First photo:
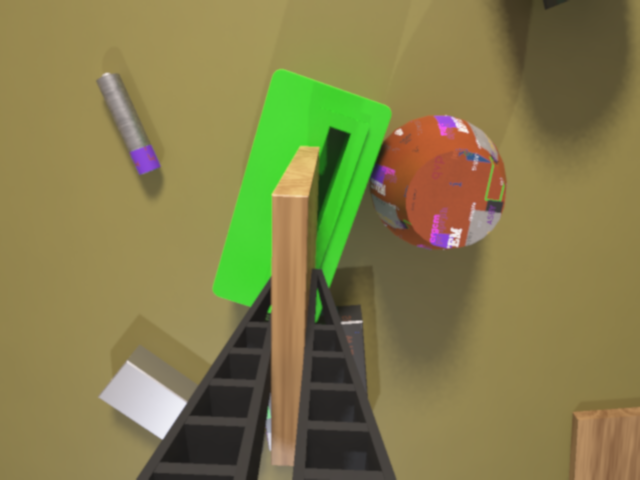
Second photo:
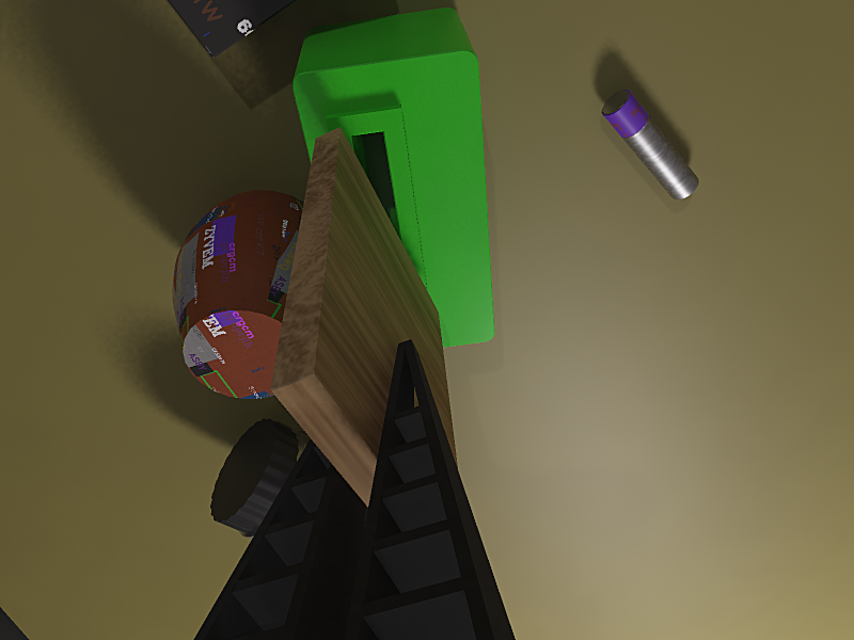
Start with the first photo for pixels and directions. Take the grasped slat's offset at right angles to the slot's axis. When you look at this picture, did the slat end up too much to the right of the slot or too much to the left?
left

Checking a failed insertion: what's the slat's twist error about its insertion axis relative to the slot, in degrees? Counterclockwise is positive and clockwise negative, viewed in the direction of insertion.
16°

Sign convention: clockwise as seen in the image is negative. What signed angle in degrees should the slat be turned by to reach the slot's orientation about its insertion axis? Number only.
-16

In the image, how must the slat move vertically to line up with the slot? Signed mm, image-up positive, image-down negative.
+6.2 mm

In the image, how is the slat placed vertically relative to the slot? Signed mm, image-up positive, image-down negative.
-6.2 mm
